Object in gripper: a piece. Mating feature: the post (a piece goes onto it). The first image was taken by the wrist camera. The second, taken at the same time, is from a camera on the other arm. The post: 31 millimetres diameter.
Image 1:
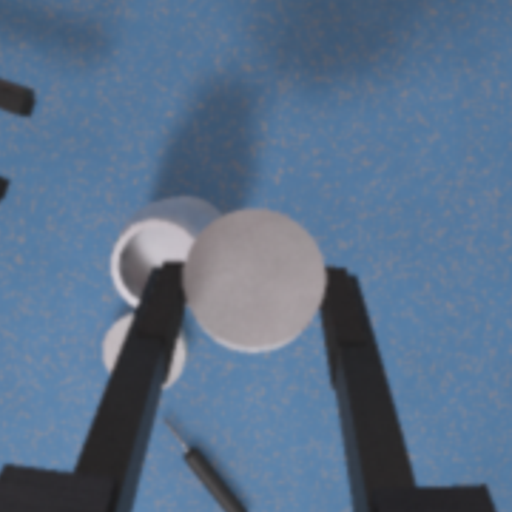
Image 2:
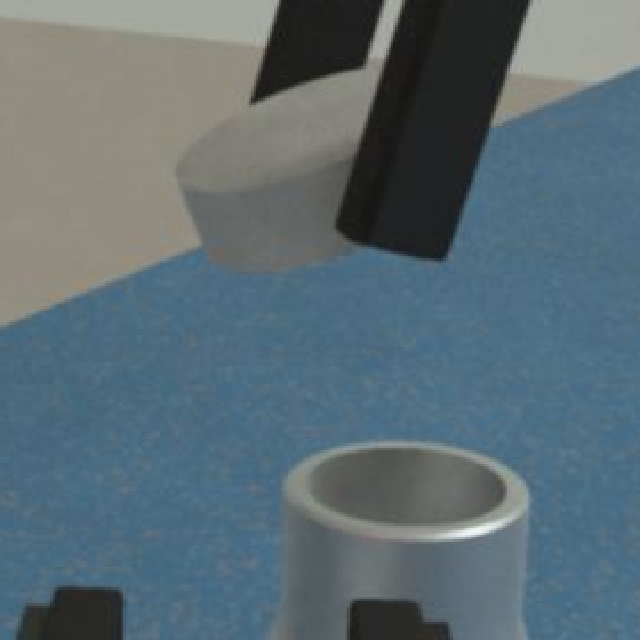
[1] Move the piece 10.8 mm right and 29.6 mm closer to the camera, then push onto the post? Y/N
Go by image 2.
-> No. Tilt the piece's tail end 20 degrees right and 8 degrees farther from the camera, pivoting on its leading end. Then make that move, and guide it straight on.
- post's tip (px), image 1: (156, 266)
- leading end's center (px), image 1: (253, 286)
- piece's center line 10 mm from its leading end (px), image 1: (254, 278)
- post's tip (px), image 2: (405, 484)
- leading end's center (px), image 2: (333, 207)
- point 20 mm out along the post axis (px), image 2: (412, 335)
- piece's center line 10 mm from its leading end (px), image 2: (309, 141)
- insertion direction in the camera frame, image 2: [0.01, 0.93, 0.36]
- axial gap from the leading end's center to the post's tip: 28.2 mm
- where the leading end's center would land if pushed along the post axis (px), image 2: (327, 400)
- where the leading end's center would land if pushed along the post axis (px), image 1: (254, 272)
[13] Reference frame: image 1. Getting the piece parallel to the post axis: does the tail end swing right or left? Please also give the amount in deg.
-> left, 1 degree
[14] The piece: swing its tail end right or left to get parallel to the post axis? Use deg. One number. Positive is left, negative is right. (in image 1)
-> 1
